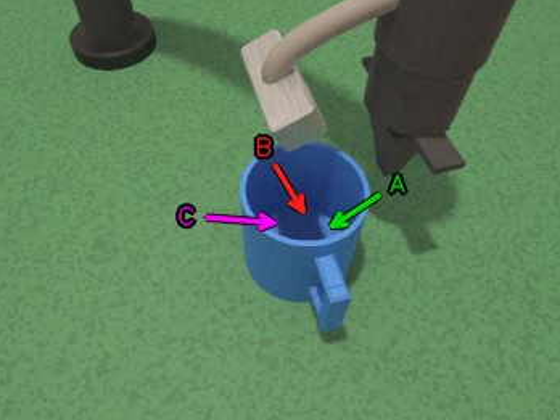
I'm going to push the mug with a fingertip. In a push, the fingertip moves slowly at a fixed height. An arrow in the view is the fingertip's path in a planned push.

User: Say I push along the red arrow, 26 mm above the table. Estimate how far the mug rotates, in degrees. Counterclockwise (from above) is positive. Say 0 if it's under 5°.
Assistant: -10
